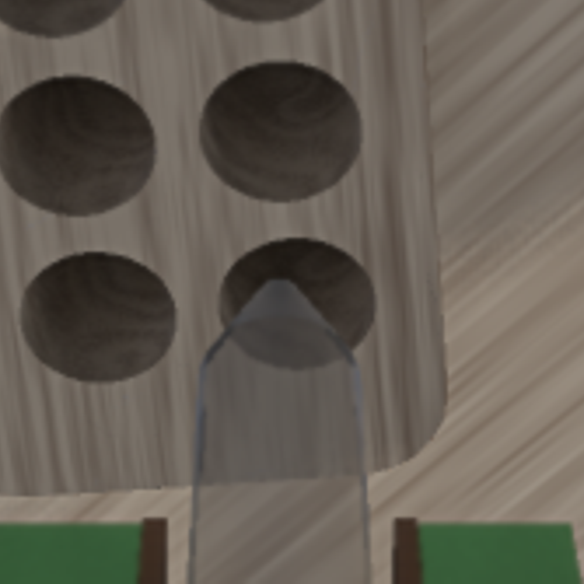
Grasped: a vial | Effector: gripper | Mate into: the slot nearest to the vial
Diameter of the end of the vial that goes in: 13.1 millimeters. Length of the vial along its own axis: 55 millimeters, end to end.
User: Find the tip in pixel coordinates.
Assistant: (279, 295)
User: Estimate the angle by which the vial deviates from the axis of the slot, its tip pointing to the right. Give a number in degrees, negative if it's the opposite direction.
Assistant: 0
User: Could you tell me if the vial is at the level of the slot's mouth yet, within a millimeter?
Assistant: No
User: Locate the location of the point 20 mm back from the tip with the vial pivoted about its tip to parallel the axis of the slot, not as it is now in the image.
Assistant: (278, 452)
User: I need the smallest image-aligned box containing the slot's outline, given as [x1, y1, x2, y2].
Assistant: [198, 60, 362, 202]
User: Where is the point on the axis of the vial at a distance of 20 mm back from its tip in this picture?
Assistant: (279, 452)
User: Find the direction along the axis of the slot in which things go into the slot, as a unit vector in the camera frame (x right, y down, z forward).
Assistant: [0.00, -0.36, 0.93]
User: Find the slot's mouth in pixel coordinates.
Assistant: (280, 132)
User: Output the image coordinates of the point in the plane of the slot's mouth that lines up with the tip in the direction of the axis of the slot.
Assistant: (279, 141)
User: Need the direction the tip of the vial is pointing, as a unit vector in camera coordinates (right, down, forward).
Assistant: [0.00, -0.37, 0.93]
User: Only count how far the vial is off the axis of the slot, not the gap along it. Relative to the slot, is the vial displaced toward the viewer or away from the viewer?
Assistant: Away from the viewer
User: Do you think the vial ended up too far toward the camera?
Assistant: No
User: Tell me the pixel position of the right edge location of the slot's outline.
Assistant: (362, 132)
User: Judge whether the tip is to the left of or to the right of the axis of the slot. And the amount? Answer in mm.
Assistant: 0 mm
